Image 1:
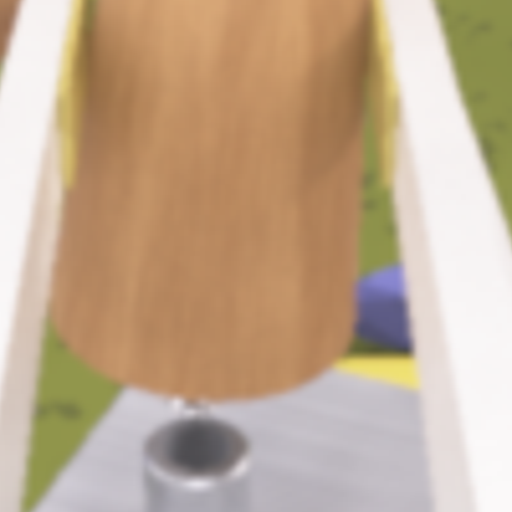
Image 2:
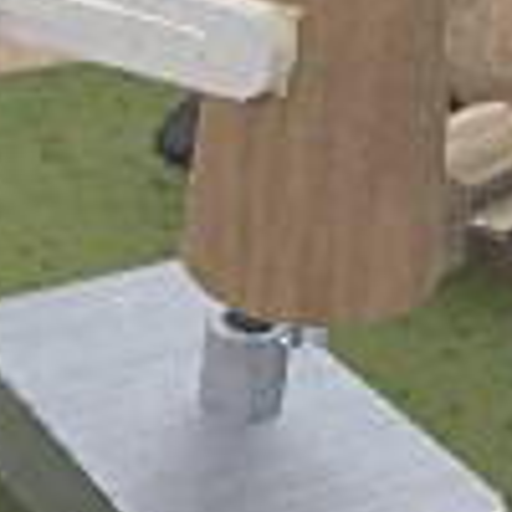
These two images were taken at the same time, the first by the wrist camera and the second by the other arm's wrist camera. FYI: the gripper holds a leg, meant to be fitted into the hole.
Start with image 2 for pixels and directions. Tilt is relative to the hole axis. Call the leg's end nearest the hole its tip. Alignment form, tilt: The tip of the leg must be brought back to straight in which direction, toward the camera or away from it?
The tip must be brought back 5° toward the camera.
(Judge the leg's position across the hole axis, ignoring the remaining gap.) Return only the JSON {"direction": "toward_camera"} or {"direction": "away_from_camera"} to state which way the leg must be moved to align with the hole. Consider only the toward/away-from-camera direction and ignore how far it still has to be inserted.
{"direction": "away_from_camera"}
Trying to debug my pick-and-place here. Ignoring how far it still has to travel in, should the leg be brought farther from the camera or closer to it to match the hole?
Farther
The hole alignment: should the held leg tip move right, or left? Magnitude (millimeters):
6.6 mm left
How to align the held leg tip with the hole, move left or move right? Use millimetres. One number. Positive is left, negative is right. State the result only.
+6.6
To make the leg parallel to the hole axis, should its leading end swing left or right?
Left
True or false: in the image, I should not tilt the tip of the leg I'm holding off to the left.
False
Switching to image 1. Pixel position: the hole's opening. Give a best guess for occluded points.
(197, 447)
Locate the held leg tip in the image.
(191, 399)
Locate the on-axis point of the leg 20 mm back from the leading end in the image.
(208, 240)
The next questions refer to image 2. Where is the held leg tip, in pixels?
(302, 336)
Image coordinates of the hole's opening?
(249, 320)
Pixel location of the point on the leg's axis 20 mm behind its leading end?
(314, 196)
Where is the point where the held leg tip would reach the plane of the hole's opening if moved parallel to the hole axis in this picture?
(302, 339)
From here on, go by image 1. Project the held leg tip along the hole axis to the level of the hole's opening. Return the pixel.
(191, 402)
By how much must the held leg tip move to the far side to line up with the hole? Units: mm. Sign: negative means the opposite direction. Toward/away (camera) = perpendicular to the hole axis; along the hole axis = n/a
-7.2
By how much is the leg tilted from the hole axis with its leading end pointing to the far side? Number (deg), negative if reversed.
0
